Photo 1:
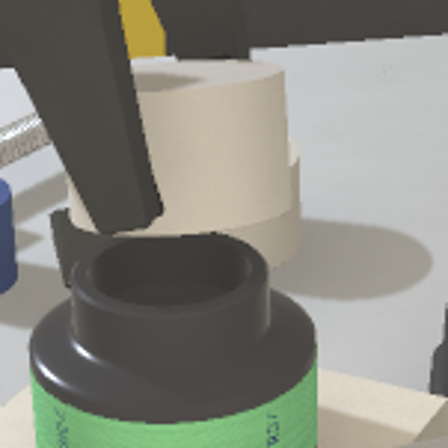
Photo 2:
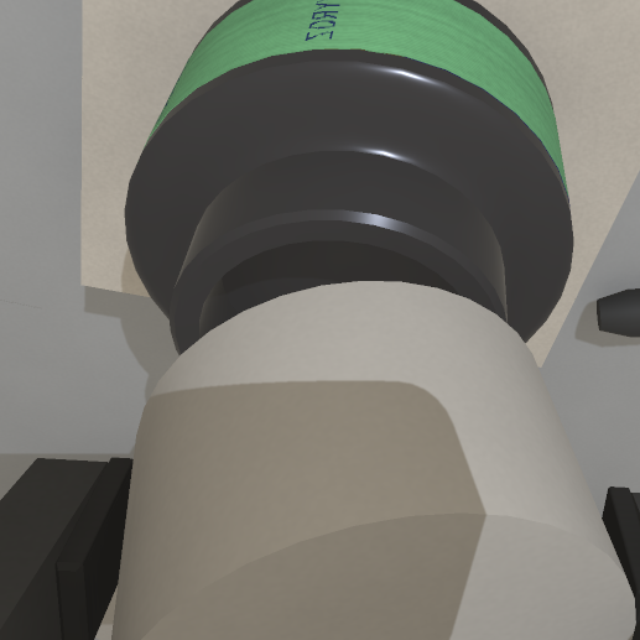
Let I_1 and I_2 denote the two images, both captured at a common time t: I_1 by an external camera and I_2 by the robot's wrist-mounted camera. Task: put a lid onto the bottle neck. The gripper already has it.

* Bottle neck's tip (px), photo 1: [169, 268]
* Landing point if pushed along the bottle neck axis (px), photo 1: [183, 264]

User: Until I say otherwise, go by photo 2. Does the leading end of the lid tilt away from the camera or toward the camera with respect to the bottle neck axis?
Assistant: Away

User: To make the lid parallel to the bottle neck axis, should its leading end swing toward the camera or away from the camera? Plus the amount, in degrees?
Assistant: 7° toward
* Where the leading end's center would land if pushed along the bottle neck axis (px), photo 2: [360, 358]
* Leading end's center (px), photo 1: [181, 212]

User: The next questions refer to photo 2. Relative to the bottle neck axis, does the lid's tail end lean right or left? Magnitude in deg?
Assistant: 11° right

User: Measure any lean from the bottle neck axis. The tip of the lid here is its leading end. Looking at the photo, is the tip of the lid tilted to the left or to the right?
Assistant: To the left.
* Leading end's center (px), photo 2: [351, 439]
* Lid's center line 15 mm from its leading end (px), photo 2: [367, 548]
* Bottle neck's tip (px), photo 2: [340, 344]
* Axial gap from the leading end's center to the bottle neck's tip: 12.7 mm
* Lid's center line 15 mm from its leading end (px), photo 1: [176, 144]

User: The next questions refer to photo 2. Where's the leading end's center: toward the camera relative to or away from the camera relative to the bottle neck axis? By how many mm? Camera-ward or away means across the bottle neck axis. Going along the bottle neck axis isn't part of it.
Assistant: 2.2 mm away

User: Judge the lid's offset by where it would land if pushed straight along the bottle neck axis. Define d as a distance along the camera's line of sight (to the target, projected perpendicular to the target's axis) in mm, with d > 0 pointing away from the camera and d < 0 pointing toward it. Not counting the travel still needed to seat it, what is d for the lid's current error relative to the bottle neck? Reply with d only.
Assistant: 2.2
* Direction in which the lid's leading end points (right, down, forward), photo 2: [-0.23, -0.53, 0.82]
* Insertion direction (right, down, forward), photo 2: [-0.02, -0.61, 0.79]
